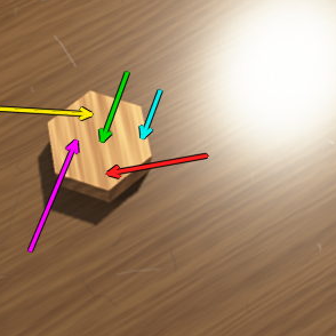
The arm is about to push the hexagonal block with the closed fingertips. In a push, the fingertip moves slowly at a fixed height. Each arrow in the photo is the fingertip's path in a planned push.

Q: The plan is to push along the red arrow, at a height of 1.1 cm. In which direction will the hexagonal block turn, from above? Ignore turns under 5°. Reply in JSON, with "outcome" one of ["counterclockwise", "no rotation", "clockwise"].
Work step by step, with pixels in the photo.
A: The push goes from [206, 155] to [108, 173].
In the photo, it goes mostly left.
The center of mass is at [100, 146].
The push's line passes below the center of mass.
Pushing left, below the center of mass, turns it clockwise.
Answer: {"outcome": "clockwise"}
